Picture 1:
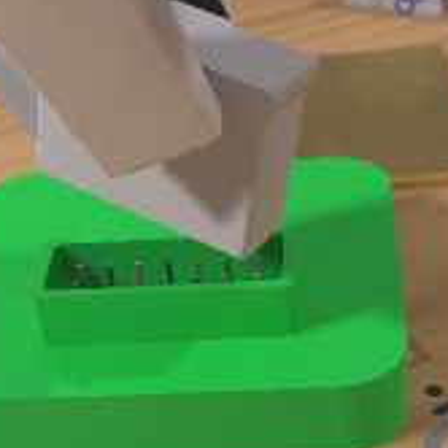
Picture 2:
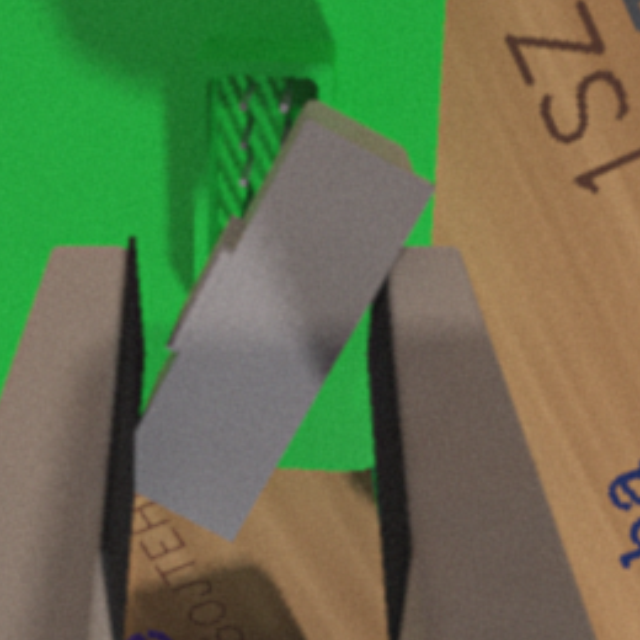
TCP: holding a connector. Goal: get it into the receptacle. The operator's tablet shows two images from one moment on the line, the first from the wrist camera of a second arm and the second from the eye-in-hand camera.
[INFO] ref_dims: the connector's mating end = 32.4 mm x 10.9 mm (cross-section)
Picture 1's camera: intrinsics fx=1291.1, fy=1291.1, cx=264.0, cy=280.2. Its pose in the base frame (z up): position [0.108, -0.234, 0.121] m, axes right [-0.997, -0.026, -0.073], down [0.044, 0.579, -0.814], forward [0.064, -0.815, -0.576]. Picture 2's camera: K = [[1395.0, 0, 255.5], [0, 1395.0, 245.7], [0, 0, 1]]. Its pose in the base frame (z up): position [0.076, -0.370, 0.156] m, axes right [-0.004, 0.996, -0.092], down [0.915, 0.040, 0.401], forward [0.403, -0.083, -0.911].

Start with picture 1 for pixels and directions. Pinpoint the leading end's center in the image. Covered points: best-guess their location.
[158, 196]

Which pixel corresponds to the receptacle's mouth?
[165, 261]

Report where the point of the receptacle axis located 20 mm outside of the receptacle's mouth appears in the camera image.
[147, 134]

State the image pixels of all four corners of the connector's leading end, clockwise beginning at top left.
[32, 169], [80, 136], [285, 223], [244, 262]

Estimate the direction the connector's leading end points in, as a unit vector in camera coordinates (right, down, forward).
[-0.13, 0.78, 0.61]

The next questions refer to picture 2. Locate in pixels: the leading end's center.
[279, 269]

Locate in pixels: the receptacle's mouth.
[261, 226]

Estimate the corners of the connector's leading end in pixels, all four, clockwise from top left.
[310, 95], [410, 150], [250, 433], [153, 382]

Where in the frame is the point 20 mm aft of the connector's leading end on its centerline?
[270, 323]

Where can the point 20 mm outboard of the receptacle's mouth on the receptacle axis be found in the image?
[242, 309]

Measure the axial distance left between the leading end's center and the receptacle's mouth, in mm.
12.3 mm

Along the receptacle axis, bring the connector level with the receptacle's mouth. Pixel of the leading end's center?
[288, 220]

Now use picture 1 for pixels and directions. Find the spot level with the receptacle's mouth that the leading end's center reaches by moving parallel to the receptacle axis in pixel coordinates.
[169, 272]

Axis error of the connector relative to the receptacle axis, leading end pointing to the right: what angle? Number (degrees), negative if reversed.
-11

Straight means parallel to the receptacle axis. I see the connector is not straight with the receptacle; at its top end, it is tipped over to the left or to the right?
It is tipped to the right.

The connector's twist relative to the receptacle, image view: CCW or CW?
CW

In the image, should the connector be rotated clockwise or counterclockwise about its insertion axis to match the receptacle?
counterclockwise

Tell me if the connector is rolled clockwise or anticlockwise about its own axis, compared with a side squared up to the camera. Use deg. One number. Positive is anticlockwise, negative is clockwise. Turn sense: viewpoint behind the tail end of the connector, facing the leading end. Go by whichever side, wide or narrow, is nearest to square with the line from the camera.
-29

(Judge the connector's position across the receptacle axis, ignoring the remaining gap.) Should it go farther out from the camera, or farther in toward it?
Farther out from the camera, 2.9 mm.

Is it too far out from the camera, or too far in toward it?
Too far in toward the camera, 2.9 mm.

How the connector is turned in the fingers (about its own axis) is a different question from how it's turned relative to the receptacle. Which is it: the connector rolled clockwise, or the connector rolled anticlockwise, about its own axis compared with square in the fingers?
clockwise

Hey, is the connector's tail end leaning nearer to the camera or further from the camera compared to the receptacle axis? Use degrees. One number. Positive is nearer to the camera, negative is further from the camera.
4

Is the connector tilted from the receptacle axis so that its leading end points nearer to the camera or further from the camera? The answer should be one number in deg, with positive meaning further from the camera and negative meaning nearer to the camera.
4

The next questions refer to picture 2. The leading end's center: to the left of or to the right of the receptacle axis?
right

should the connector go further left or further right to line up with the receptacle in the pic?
further left
